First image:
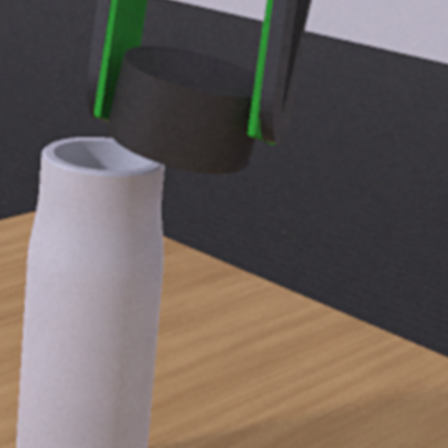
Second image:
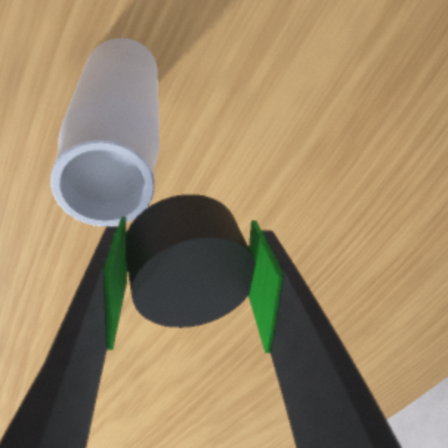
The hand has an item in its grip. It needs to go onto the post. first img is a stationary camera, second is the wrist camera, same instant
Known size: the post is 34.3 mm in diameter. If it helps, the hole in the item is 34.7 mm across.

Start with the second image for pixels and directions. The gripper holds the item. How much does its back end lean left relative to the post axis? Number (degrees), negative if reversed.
-9
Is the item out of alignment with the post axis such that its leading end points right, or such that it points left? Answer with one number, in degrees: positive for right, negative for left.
-9
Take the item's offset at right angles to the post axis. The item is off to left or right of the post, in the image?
Right
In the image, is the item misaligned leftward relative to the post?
No
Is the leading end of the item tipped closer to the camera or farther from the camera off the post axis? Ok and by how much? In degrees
Farther, 1°
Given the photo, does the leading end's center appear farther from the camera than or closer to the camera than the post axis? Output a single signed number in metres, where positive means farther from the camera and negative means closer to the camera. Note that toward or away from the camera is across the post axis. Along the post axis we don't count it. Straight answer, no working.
0.0129
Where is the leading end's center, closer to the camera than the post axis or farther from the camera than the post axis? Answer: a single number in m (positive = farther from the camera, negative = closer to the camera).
0.0129
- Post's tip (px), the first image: (103, 154)
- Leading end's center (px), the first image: (177, 144)
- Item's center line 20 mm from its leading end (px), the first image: (195, 72)
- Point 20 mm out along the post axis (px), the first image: (108, 85)
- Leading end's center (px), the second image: (181, 241)
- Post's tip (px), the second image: (102, 187)
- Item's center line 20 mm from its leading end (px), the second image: (195, 286)
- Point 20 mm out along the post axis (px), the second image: (96, 226)
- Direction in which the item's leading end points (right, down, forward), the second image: [-0.17, -0.62, 0.76]
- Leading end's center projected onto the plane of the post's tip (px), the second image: (179, 219)
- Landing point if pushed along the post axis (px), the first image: (173, 185)
